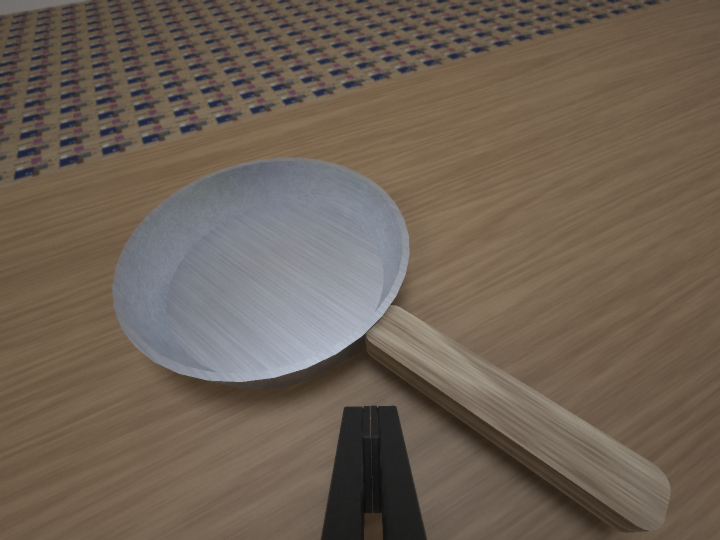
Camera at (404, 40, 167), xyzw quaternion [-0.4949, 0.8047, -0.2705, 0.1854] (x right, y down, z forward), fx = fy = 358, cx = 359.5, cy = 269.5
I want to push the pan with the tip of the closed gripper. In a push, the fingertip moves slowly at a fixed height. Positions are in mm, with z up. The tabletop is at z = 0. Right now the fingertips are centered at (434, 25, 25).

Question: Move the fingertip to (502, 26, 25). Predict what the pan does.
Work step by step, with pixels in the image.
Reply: The push goes from (370, 436) to (305, 300).
In the image, it goes mostly up.
The center of mass is at (286, 276). Projected to the push's height, it's at (281, 259).
The push's line passes through the center of mass.
Pushing up, through the center of mass, slides it with almost no turn.
Answer: It slides along with almost no turn.

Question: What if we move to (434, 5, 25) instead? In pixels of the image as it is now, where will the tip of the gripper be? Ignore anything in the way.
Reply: (418, 410)

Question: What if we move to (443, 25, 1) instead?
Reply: (361, 430)

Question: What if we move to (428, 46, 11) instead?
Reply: (330, 485)
